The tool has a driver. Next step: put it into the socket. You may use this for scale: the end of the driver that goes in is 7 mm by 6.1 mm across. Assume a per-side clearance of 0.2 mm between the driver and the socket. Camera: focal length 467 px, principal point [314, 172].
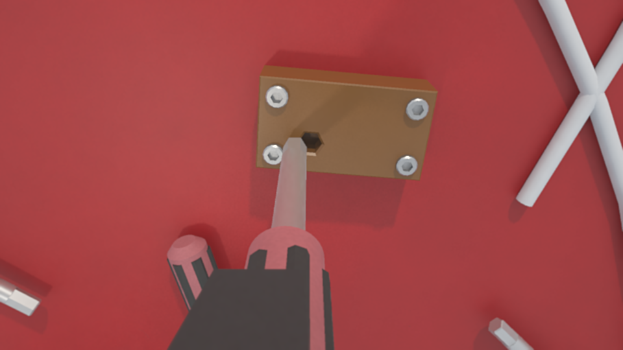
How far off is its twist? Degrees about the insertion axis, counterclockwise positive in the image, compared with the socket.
+5
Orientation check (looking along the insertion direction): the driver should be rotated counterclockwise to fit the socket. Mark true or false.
False
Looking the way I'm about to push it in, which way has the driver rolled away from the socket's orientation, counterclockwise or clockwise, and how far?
Counterclockwise, 5°.
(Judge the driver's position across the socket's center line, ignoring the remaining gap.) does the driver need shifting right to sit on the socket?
yes
